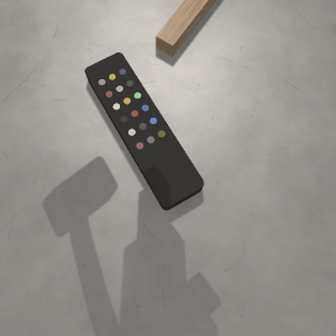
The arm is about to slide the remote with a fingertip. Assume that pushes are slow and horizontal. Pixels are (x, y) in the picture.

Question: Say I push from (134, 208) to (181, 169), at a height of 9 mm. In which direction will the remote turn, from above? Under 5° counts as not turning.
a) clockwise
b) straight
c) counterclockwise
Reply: c
